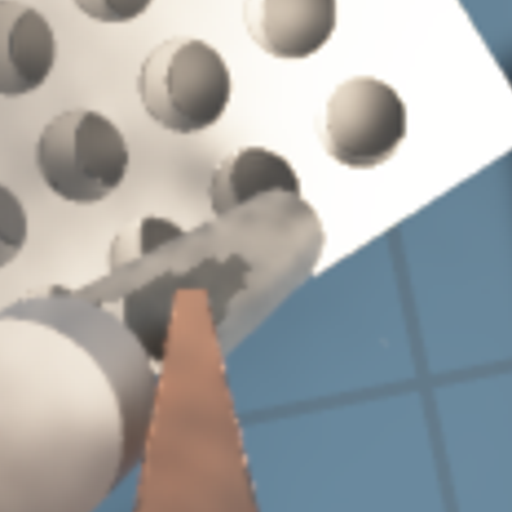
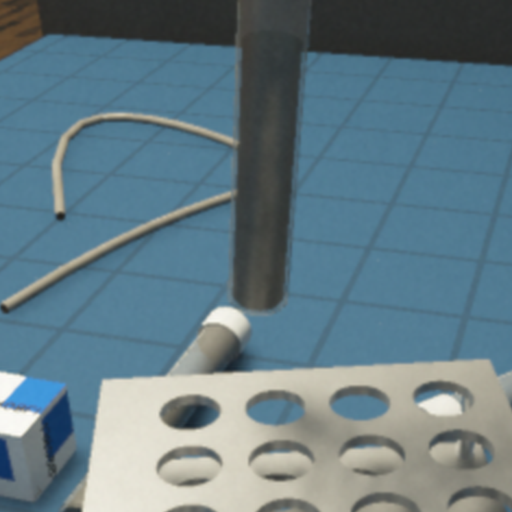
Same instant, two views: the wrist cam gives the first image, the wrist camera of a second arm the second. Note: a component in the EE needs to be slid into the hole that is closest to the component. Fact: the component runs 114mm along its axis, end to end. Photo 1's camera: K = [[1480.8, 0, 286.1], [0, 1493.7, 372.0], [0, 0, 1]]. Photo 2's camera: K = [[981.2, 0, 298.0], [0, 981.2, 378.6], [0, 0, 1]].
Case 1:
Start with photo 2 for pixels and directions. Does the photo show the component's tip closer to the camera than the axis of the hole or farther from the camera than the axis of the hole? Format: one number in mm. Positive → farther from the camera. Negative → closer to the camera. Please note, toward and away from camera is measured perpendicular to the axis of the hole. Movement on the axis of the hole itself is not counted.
7
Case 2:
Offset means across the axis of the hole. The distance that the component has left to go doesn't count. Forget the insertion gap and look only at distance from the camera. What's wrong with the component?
Too far from the camera.
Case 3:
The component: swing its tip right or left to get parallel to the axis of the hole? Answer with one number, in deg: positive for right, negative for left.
4.7
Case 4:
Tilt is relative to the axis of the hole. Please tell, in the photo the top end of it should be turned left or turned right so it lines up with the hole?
left
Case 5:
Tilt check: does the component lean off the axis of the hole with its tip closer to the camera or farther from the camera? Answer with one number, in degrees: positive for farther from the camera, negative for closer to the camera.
2.7
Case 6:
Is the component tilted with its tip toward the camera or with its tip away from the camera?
It's tilted 2.7° with its tip away from the camera.
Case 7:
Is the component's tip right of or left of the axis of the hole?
left
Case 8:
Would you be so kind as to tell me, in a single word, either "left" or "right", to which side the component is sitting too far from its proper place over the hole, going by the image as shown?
left
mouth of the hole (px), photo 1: (255, 193)
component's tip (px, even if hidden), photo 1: (279, 237)
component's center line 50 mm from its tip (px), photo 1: (204, 292)
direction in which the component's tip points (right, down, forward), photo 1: [0.18, -0.22, 0.96]
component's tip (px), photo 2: (257, 301)
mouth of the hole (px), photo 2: (275, 407)
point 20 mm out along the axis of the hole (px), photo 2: (273, 339)
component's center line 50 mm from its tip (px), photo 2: (268, 102)
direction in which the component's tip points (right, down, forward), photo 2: [-0.07, 0.80, 0.59]
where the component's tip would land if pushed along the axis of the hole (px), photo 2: (261, 392)
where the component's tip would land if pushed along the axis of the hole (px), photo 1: (293, 216)
